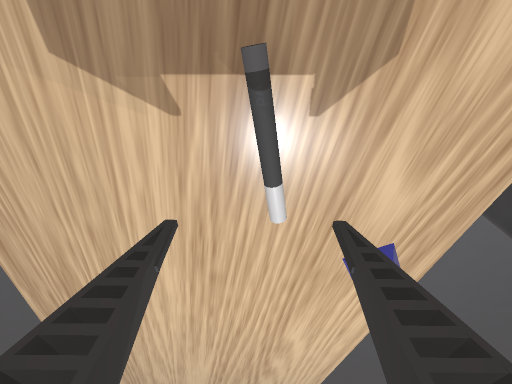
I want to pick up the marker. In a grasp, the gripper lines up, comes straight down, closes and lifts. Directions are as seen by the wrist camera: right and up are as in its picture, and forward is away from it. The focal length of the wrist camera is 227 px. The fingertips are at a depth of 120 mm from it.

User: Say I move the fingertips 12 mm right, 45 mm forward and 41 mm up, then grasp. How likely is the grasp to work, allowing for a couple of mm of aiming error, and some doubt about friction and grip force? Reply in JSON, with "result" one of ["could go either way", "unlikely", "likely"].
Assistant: {"result": "unlikely"}

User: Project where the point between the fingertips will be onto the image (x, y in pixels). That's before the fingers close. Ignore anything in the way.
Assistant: (271, 158)

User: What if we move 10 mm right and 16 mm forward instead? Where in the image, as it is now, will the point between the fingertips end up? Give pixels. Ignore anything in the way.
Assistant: (271, 219)

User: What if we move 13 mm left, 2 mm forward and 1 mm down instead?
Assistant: (231, 224)

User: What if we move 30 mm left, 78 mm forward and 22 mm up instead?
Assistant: (220, 185)

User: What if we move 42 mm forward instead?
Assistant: (255, 214)

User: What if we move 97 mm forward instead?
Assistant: (255, 209)

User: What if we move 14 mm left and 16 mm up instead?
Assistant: (228, 193)

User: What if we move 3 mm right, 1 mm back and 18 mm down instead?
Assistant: (260, 258)

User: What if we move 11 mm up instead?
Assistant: (255, 203)
